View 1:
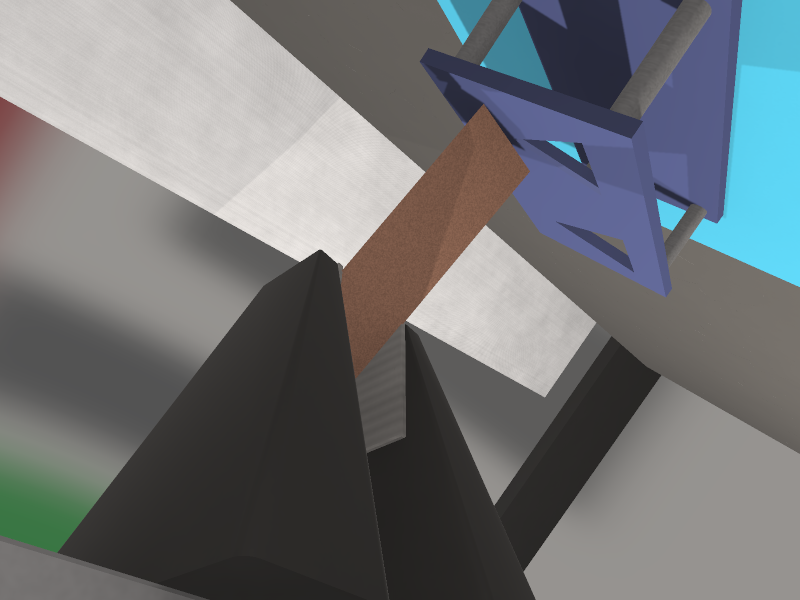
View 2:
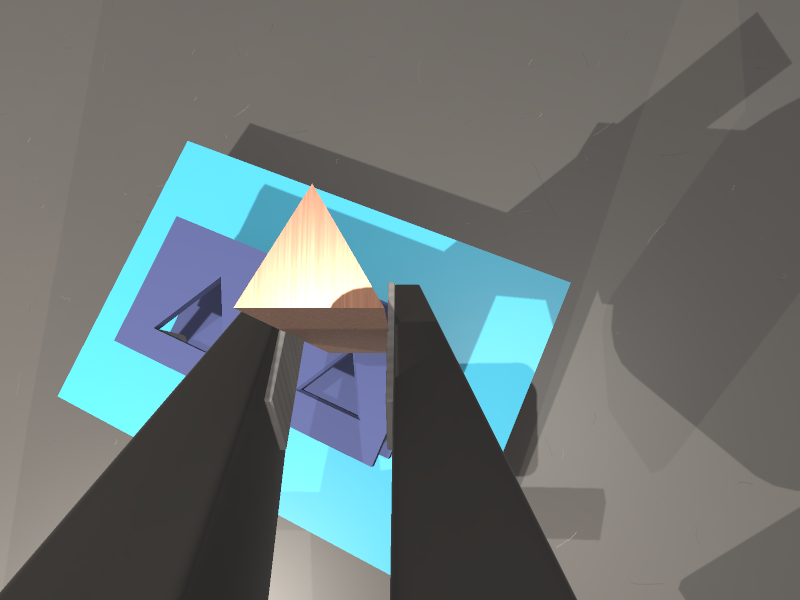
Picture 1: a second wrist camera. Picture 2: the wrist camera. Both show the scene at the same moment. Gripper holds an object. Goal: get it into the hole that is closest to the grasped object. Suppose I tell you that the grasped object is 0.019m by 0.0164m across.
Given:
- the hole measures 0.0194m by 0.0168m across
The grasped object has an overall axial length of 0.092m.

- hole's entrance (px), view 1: [564, 160]
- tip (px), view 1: [491, 137]
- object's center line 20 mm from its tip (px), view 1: [431, 208]
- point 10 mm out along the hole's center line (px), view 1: [535, 202]
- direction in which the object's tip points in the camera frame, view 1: [0.64, -0.77, 0.07]
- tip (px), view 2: [361, 334]
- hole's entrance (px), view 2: [336, 384]
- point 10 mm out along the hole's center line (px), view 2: [326, 383]
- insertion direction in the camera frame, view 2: [0.16, 0.20, 0.97]
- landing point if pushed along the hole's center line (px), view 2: [362, 335]
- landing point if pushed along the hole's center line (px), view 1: [496, 129]
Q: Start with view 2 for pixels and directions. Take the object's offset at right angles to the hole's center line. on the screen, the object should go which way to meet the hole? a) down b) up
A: a
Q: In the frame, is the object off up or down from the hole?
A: up
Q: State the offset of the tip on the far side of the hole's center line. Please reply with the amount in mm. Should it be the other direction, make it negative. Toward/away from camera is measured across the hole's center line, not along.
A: -3
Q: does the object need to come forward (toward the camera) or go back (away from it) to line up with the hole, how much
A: back, 3 mm
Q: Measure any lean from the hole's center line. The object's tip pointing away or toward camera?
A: away
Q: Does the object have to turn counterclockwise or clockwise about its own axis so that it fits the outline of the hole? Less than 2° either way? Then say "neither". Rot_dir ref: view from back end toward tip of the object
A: clockwise
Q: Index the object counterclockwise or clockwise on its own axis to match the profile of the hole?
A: clockwise
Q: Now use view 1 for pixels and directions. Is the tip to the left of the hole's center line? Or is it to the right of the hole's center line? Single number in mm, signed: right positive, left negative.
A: -15
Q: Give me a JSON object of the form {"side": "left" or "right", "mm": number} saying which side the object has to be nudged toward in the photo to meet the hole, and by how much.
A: {"side": "right", "mm": 15}
